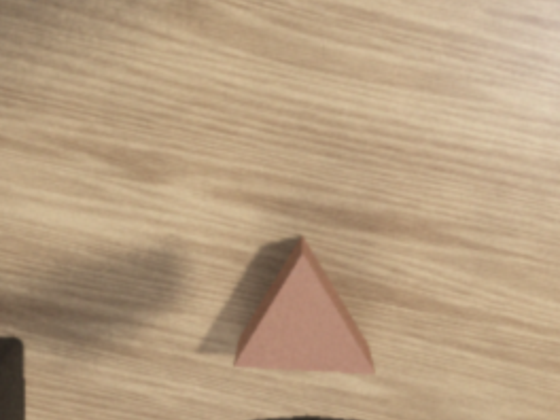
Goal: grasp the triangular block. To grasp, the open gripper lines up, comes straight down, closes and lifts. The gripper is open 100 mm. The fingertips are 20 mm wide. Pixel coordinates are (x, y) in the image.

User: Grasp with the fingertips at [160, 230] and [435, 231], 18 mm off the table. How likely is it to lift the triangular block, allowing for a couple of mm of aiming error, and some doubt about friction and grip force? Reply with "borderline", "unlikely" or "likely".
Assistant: borderline
